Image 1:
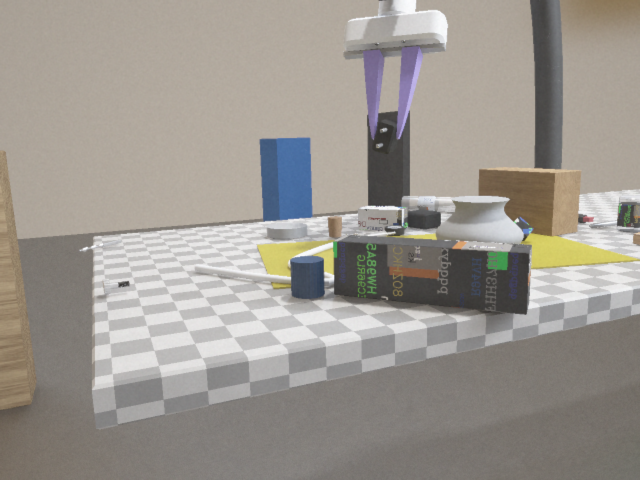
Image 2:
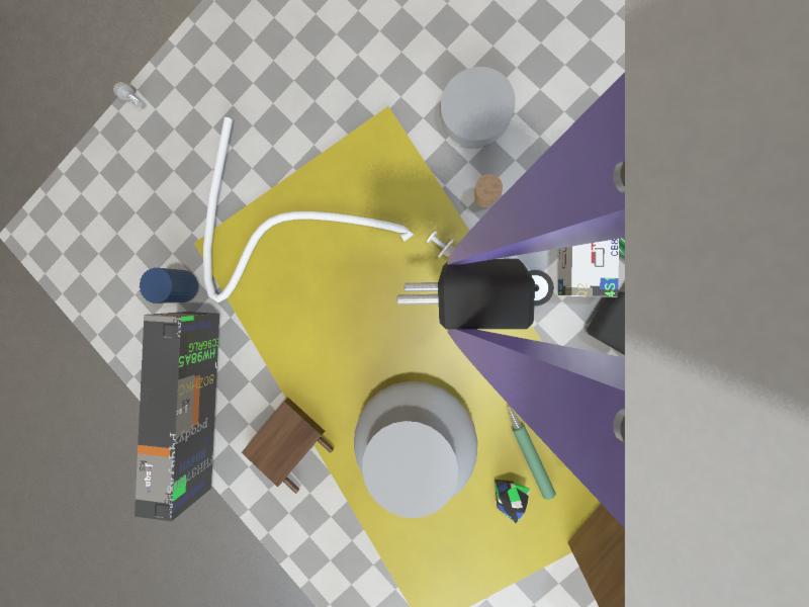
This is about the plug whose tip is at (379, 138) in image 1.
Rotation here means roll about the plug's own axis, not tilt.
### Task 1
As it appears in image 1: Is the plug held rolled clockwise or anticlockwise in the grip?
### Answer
Clockwise
